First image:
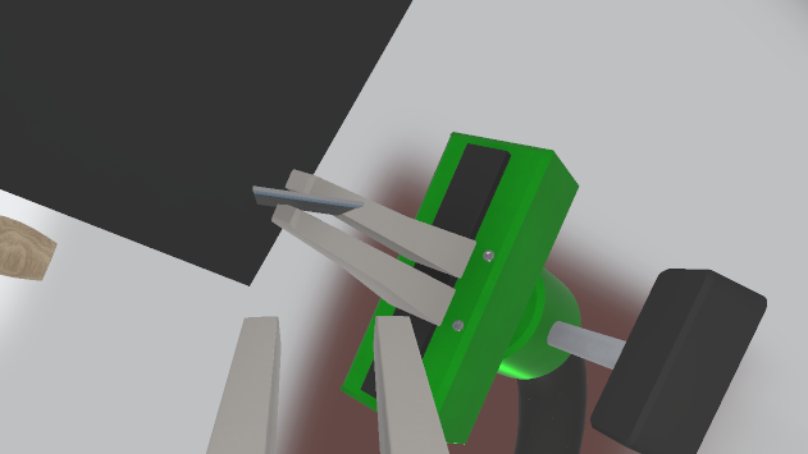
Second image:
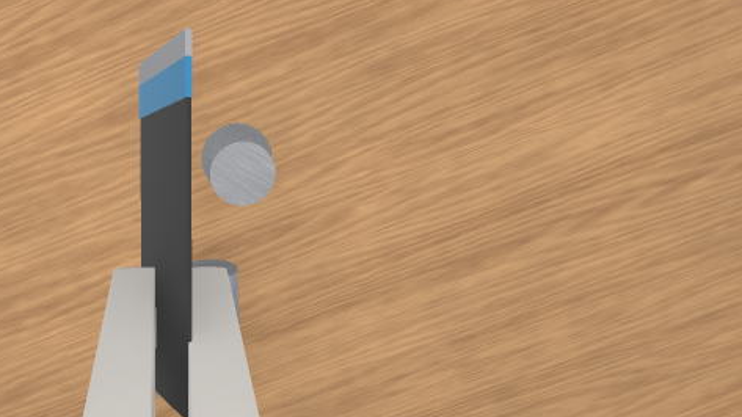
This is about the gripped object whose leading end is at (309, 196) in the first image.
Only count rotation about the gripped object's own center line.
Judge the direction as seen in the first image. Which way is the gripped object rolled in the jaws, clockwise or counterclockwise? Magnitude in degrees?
16 degrees counterclockwise

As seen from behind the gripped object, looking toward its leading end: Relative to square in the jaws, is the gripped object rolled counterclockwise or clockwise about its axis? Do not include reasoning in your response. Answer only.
clockwise
